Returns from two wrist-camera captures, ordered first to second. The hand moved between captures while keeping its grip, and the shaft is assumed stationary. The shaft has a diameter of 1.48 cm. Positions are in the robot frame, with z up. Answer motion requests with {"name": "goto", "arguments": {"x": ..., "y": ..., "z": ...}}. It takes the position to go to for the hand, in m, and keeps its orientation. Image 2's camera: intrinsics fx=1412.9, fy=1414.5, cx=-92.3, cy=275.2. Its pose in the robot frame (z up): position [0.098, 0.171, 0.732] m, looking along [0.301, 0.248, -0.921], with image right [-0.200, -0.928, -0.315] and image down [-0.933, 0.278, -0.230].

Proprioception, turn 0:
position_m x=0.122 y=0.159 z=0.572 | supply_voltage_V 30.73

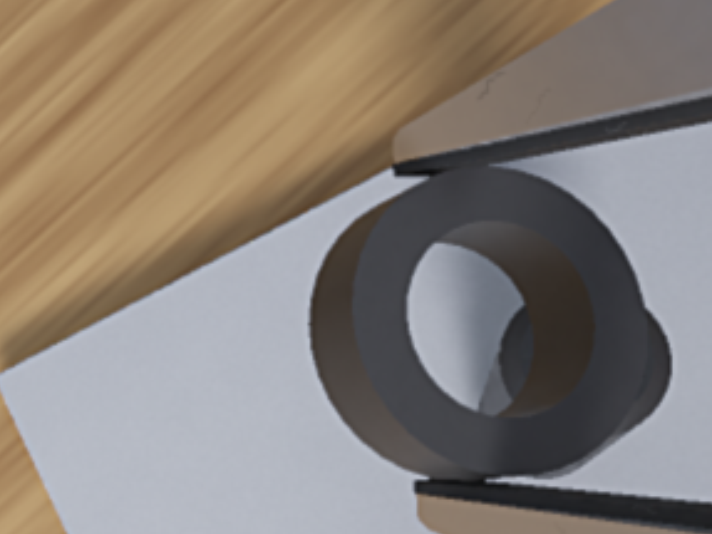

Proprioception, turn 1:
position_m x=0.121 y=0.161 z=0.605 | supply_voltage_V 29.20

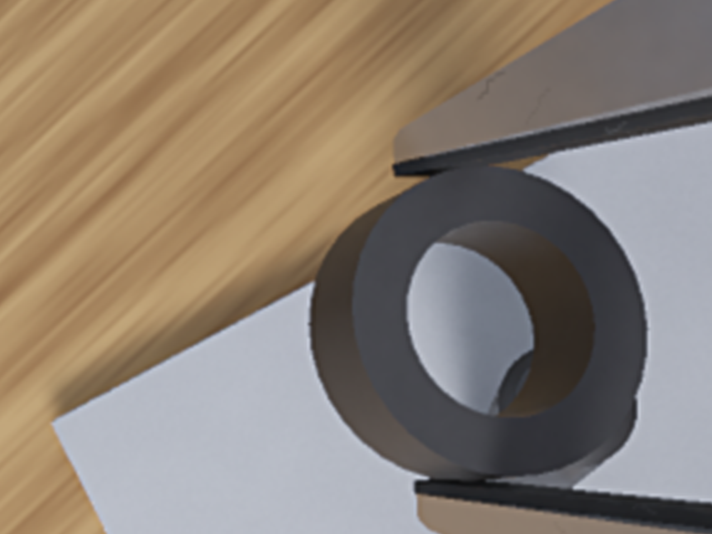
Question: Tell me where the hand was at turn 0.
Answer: x=0.122 y=0.159 z=0.572
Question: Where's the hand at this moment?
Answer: x=0.121 y=0.161 z=0.605
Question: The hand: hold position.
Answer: {"name": "goto", "arguments": {"x": 0.121, "y": 0.161, "z": 0.605}}
